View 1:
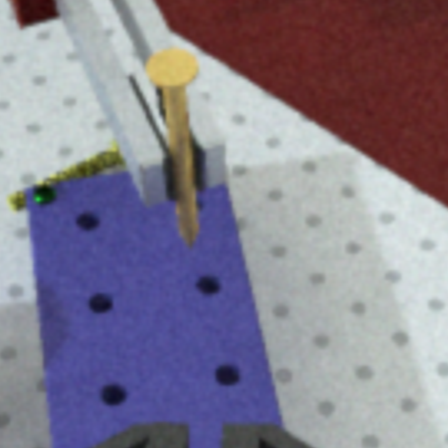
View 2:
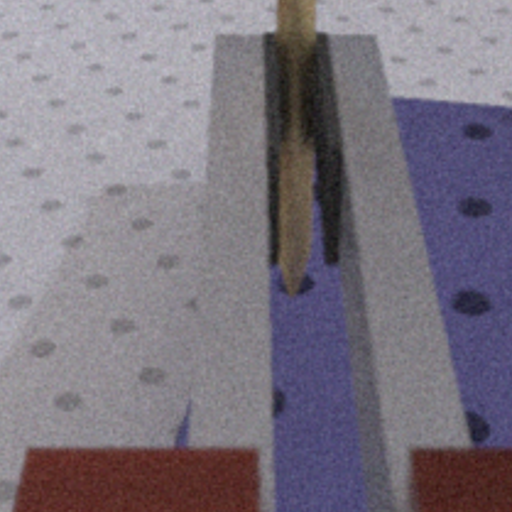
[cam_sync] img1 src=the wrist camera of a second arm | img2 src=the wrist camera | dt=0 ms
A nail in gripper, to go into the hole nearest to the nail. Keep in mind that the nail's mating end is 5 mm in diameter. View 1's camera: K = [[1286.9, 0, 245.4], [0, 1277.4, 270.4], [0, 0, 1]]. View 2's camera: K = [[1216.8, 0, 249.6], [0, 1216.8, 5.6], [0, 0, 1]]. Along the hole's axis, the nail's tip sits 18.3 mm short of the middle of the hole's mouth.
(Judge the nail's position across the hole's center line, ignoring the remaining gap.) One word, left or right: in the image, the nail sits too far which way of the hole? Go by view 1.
left
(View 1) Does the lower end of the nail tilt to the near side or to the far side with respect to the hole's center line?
far side
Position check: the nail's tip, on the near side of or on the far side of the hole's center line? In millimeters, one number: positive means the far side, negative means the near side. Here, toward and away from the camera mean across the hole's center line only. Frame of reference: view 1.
-1.2
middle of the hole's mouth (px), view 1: (209, 284)
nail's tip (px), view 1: (190, 247)
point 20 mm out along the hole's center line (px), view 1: (204, 237)
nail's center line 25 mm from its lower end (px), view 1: (184, 185)
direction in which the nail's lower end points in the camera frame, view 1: [0.02, 0.58, 0.82]
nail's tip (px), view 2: (292, 296)
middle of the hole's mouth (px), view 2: (263, 401)
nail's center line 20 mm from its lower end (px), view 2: (294, 169)
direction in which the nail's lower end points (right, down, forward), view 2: [0.00, 0.93, 0.36]
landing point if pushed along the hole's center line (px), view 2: (290, 400)
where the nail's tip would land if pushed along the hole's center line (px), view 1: (195, 290)
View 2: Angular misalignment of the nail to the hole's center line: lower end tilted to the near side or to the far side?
near side
